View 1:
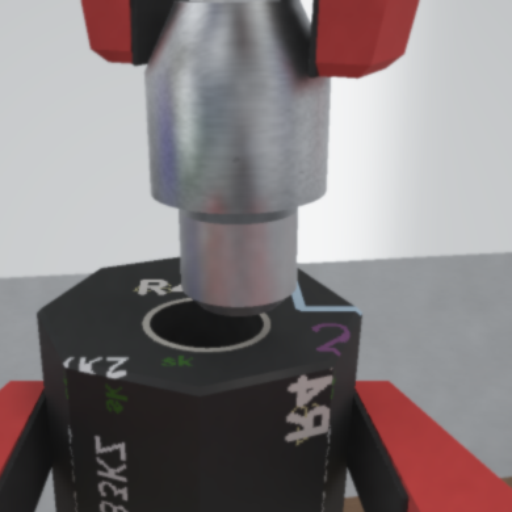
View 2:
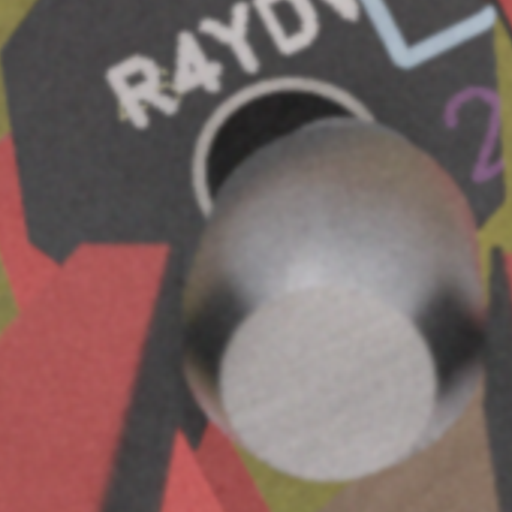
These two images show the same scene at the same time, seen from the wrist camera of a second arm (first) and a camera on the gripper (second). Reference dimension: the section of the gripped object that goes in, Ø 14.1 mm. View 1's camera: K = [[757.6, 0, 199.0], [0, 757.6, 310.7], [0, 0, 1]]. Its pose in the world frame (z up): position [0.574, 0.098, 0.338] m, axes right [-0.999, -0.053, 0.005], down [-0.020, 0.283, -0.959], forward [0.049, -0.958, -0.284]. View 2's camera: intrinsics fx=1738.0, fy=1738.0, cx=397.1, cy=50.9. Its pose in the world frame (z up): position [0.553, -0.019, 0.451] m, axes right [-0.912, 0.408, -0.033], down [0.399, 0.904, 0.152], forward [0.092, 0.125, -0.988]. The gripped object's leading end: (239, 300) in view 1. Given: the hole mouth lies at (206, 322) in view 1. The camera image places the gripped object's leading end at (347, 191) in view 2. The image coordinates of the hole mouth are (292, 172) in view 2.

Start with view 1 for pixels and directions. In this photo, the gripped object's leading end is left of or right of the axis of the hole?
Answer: Right
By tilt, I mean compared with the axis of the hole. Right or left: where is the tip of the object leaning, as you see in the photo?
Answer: right
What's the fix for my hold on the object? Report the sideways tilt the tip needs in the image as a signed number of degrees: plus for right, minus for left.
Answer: -2°
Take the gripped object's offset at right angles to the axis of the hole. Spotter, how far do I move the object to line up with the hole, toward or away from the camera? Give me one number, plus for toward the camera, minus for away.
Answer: -2 mm
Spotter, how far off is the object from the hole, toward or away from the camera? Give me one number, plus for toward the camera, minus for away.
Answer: +2 mm
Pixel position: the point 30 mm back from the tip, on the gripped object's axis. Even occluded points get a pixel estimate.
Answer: (237, 44)
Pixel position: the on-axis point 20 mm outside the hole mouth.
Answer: (207, 169)
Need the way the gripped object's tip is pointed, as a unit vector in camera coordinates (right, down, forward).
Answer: [0.03, 0.92, 0.40]
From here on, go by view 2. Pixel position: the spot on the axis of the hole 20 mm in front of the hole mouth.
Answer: (283, 266)
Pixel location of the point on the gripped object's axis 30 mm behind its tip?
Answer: (331, 354)
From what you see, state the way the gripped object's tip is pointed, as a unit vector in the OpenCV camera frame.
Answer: [0.01, -0.27, 0.96]
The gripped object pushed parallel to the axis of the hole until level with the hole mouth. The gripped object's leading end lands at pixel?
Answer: (347, 174)
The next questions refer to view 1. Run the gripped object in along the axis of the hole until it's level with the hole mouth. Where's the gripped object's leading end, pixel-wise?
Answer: (238, 330)
